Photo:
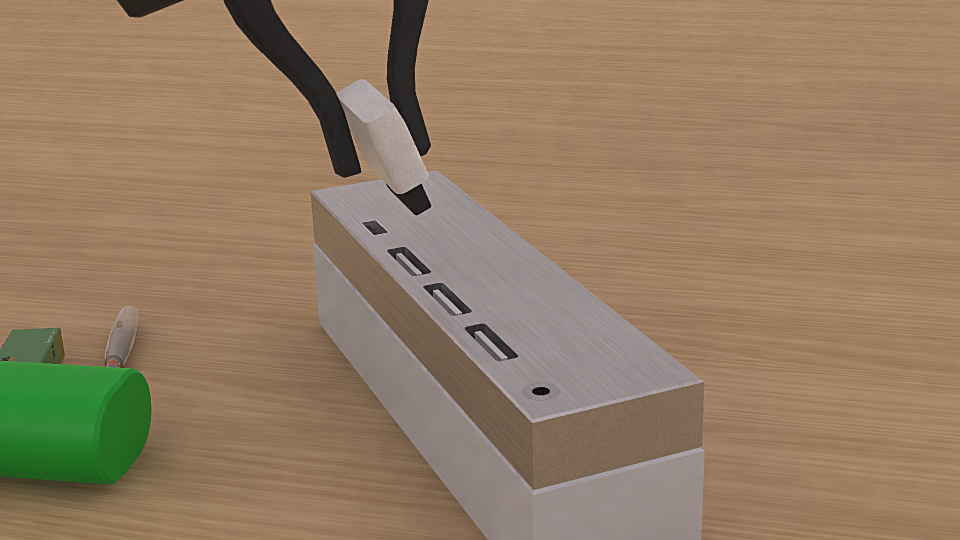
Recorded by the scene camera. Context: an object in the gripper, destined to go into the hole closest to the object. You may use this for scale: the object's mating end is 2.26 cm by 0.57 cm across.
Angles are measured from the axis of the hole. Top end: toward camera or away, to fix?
away

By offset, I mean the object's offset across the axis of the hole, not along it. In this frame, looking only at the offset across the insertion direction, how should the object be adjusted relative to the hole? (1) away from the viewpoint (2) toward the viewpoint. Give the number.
1

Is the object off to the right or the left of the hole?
It's off to the right.

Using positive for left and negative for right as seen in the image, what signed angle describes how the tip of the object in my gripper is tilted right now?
-19°

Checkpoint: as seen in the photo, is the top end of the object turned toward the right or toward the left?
left
